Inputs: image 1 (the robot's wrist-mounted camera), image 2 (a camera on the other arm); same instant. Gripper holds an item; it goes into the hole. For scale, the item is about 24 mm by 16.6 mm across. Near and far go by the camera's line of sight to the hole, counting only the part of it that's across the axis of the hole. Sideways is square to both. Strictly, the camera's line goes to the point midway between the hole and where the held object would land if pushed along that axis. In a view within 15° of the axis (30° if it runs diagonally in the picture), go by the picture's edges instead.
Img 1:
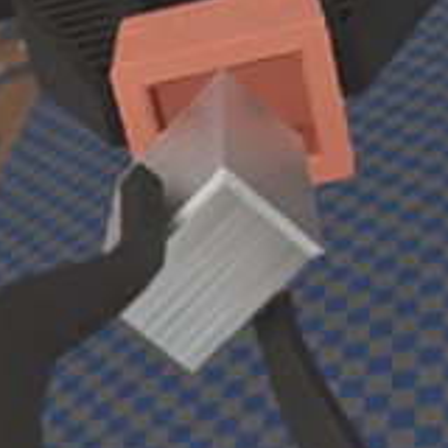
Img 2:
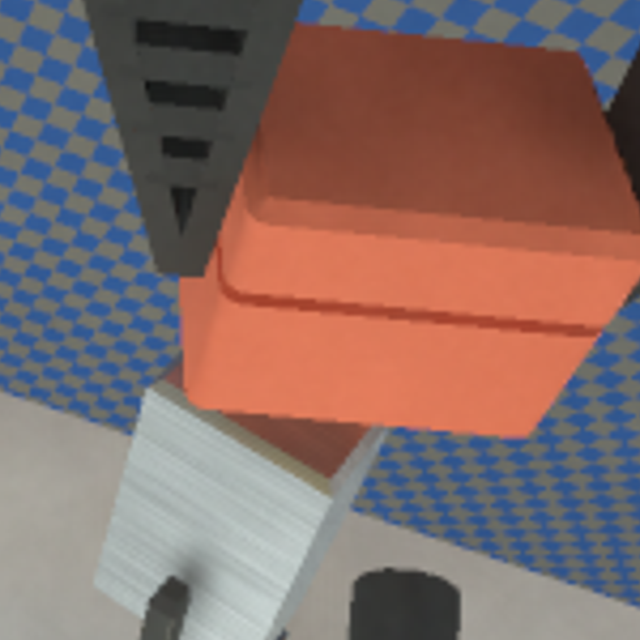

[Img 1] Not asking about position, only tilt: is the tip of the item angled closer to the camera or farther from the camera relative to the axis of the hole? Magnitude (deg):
3 degrees farther

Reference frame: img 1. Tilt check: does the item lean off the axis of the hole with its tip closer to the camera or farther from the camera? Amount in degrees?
3 degrees farther

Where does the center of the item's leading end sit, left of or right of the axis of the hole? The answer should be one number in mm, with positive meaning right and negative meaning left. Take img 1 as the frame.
-4.2

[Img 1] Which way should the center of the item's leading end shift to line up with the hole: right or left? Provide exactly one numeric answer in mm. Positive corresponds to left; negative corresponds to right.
-4.2

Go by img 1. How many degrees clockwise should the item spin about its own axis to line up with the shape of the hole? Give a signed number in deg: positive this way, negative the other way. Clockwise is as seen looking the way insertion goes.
+35

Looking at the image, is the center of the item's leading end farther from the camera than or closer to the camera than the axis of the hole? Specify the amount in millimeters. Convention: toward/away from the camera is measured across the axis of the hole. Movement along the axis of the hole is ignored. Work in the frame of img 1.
0.2 mm farther

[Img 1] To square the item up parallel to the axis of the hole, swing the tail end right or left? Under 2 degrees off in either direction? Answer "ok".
ok

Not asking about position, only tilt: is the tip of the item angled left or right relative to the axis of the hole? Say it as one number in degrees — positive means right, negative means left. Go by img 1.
+1
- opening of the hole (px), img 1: (234, 123)
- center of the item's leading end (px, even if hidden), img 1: (209, 156)
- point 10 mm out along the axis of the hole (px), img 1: (236, 147)
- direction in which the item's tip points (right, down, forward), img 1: [0.04, -0.37, 0.93]
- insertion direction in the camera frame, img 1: [0.02, -0.42, 0.91]
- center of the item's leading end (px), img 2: (275, 392)
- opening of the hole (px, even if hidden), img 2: (344, 320)
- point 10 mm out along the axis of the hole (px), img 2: (317, 378)
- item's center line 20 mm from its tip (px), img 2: (235, 497)
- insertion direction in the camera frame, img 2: [0.09, -0.62, -0.78]
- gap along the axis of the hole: 12.6 mm
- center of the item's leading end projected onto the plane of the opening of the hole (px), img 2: (305, 320)
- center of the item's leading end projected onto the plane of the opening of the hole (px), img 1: (209, 126)

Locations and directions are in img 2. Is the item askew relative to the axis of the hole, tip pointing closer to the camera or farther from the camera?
farther

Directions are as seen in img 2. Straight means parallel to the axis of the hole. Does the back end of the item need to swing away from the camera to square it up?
Yes

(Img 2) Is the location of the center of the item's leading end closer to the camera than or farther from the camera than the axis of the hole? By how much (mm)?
2.1 mm closer

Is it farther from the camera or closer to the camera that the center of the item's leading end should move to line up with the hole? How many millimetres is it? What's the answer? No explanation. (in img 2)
2.1 mm farther
